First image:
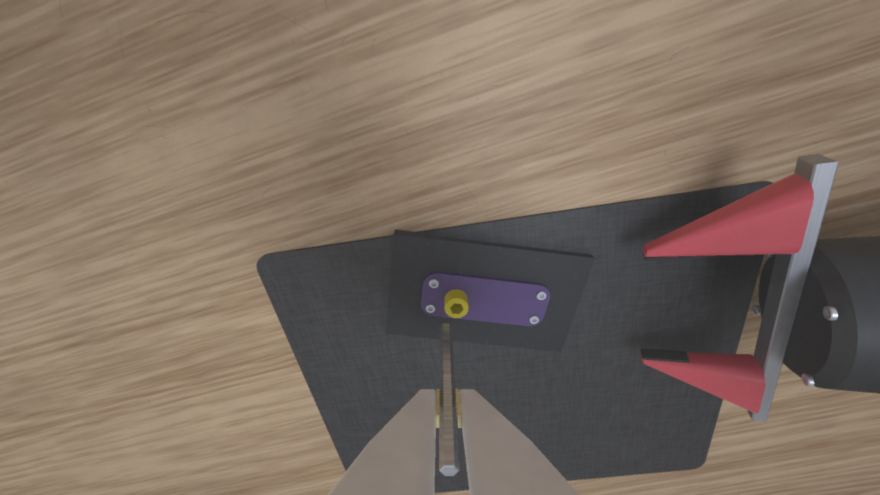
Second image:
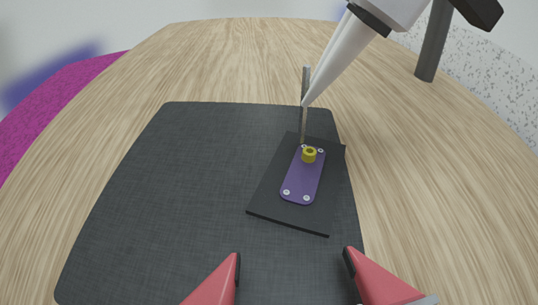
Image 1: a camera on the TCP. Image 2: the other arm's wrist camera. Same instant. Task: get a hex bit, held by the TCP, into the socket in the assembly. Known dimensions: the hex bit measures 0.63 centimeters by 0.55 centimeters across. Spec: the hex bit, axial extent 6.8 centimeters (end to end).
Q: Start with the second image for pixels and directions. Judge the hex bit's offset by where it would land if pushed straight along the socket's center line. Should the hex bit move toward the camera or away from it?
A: toward

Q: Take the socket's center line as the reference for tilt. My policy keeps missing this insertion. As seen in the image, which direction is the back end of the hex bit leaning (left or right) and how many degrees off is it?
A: Left, 2 degrees

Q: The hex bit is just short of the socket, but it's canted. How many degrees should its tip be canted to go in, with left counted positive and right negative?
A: +2°

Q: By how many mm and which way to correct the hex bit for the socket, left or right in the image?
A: 9 mm right

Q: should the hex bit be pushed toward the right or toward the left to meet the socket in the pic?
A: toward the right

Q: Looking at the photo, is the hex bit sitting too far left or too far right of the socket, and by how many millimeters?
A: Too far left, 9 mm
